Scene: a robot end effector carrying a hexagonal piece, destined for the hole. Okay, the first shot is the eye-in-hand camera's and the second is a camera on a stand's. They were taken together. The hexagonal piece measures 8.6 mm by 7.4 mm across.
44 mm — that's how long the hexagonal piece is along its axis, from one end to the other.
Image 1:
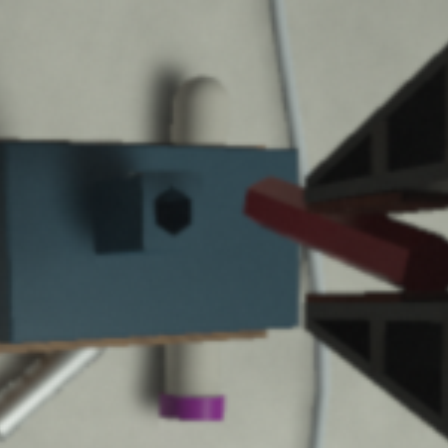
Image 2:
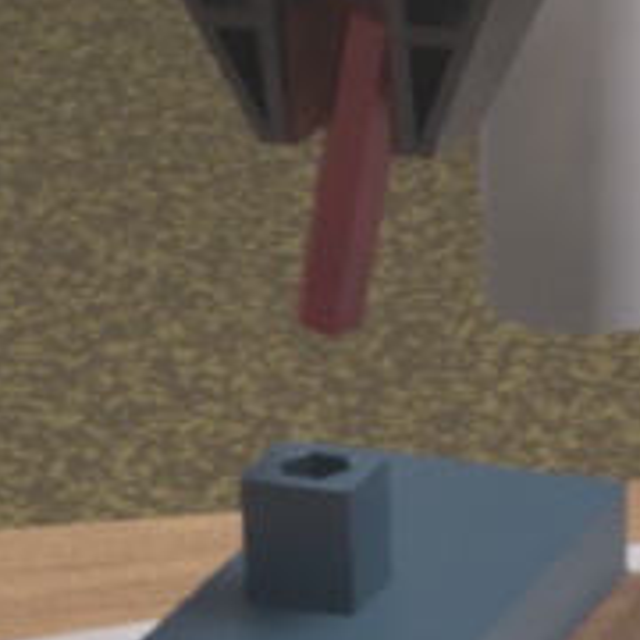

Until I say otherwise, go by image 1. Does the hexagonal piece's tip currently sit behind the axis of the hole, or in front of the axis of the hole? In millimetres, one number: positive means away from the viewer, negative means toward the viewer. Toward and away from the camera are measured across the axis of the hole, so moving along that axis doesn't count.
5.7
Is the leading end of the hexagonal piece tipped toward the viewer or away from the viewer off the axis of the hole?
Away
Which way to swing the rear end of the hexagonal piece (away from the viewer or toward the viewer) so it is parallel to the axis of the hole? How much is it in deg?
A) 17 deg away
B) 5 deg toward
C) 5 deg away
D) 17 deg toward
A
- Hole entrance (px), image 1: (173, 210)
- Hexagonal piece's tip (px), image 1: (265, 201)
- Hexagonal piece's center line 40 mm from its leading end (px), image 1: (411, 259)
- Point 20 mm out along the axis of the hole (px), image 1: (251, 199)
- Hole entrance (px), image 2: (314, 465)
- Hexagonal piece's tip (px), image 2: (329, 314)
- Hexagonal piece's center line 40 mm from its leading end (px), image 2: (376, 36)
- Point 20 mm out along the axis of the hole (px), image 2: (309, 304)
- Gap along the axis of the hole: 16.8 mm
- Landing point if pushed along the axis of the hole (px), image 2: (333, 448)
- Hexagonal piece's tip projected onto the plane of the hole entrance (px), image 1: (199, 210)
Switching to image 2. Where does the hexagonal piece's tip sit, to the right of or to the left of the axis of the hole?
Right
